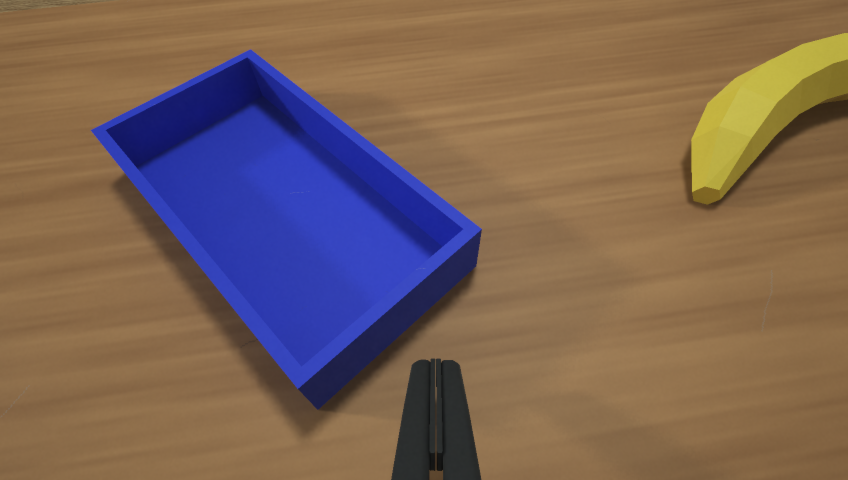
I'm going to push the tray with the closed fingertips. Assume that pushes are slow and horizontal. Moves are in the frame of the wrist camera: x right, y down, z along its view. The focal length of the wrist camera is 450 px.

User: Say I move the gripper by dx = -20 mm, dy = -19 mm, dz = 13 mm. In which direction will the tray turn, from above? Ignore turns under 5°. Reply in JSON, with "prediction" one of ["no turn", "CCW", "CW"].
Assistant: {"prediction": "no turn"}

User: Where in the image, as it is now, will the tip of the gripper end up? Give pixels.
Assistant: [368, 293]

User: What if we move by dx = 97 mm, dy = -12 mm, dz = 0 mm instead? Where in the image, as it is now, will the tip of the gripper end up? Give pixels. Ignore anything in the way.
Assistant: [787, 321]

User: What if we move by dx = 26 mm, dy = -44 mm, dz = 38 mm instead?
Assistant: [504, 215]

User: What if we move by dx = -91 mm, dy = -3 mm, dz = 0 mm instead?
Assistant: [105, 357]
